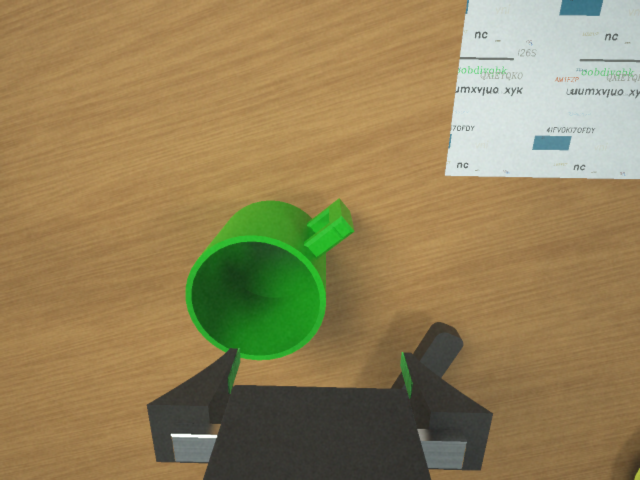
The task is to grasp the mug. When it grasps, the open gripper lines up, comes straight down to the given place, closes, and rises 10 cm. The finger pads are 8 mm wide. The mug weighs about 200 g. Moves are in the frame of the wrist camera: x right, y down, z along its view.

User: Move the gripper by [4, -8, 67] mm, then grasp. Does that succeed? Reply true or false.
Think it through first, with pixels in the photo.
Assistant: Open fingertips: [267, 312] and [385, 315]
Their height above the table: 52 mm
Way in: clear.
The fingers overlap it by 25 mm from their tips.
Width at the pads: 5 mm
Once gripped, the pads press on it head-on.
Weight: about 200 g
Center of mass: [273, 264], 37 mm horizontally from the middle of where it's gripped
The pads can hold that.
Answer: true

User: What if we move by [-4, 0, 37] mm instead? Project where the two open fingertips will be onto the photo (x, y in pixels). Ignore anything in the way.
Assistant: [246, 335] and [379, 338]

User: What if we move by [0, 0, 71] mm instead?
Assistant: [262, 322] and [378, 325]

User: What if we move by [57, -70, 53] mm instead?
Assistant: [350, 216] and [475, 218]

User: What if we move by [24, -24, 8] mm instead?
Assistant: [290, 301] and [444, 305]

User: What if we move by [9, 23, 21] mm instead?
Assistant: [264, 385] and [408, 389]

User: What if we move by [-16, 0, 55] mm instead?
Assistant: [233, 328] and [357, 331]

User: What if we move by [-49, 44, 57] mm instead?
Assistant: [180, 396] and [302, 400]
